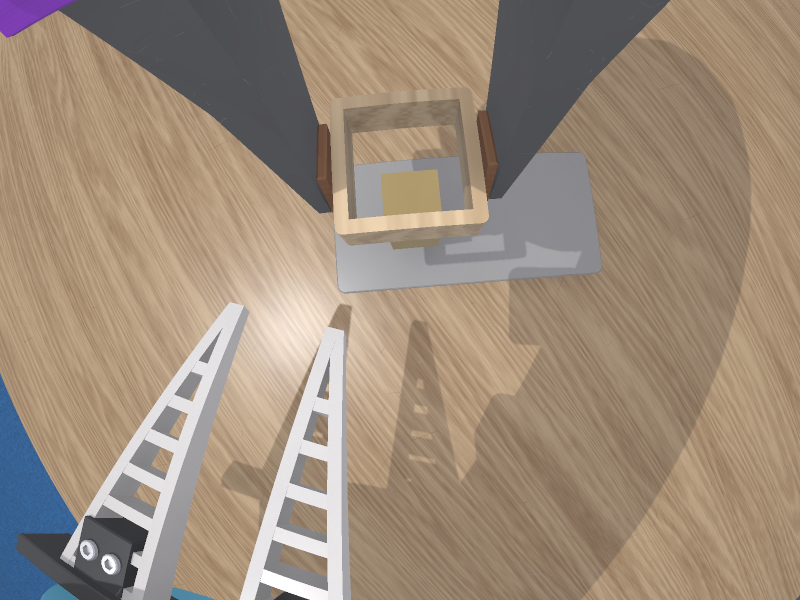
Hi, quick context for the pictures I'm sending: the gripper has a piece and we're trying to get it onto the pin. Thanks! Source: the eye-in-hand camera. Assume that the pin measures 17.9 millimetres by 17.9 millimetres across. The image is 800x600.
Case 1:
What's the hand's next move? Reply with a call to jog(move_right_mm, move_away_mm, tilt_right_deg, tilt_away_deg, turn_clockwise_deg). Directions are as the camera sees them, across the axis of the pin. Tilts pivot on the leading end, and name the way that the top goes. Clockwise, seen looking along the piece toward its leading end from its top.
jog(0.4, 0.2, 0, 0, 0)
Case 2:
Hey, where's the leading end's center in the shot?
(407, 176)
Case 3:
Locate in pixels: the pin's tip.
(411, 198)
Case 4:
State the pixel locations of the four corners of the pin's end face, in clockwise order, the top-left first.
(380, 174), (437, 169), (442, 224), (384, 228)
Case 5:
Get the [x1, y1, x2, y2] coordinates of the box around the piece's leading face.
[339, 113, 480, 246]
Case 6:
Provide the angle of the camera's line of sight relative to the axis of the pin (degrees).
16.0
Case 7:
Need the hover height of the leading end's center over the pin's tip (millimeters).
22
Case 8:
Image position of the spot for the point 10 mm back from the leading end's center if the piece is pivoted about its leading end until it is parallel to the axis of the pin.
(406, 162)
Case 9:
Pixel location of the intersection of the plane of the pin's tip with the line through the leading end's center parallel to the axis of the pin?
(410, 199)
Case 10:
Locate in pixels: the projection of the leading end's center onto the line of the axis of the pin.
(409, 175)
